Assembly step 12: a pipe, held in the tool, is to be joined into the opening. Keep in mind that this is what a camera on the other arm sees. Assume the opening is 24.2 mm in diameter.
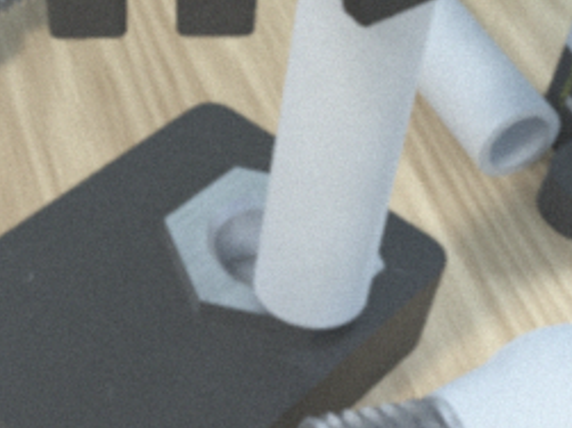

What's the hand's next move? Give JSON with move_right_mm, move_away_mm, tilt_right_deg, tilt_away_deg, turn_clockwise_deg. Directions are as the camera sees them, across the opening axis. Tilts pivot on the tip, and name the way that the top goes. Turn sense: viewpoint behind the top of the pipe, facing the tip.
{"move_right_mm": -9.3, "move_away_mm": 11.1, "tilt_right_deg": 2, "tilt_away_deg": -4, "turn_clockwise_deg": 0}
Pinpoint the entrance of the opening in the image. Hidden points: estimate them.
[273, 242]
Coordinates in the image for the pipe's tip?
[310, 287]
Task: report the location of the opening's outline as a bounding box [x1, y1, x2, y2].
[215, 201, 331, 285]
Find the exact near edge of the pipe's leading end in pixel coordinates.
[301, 325]
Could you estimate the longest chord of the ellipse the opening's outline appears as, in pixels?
117 px
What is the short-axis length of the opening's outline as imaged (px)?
82 px
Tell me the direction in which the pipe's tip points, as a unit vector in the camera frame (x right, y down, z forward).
[-0.04, 0.72, 0.69]
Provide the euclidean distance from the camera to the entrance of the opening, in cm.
28.8 cm
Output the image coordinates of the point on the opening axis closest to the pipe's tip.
[274, 239]
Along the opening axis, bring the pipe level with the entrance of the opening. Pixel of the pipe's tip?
[309, 290]
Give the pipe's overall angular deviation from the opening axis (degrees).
4°
